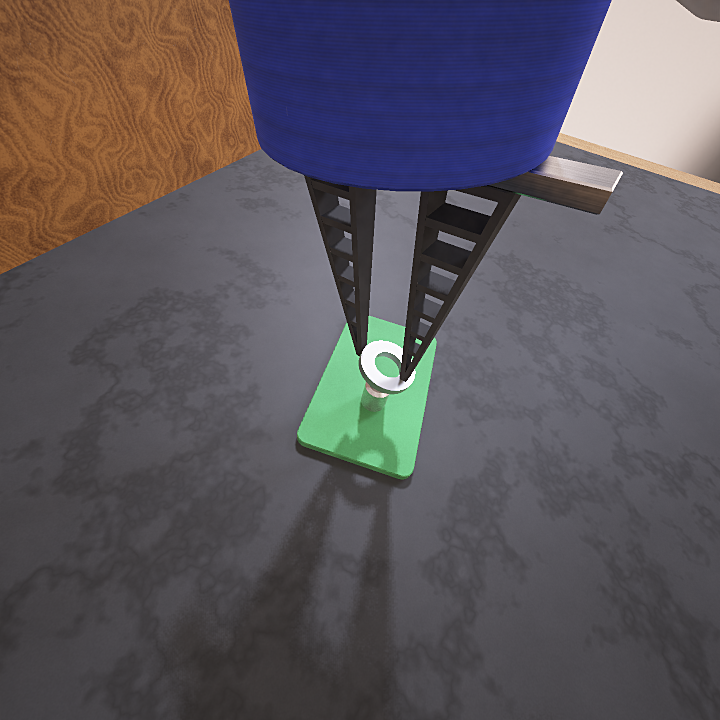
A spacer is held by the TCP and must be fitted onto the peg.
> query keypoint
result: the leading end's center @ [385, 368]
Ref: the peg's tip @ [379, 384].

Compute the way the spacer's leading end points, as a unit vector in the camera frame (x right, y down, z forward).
[-0.33, 0.54, 0.77]

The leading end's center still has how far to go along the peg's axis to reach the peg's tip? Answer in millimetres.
15 mm

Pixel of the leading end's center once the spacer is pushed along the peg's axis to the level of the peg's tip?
[380, 383]

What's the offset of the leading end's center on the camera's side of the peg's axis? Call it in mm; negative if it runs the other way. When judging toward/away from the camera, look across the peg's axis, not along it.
-1

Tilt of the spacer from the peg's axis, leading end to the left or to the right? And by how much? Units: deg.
10.9 degrees left

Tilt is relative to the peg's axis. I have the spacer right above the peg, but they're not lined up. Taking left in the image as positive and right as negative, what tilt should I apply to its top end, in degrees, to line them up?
10.9°
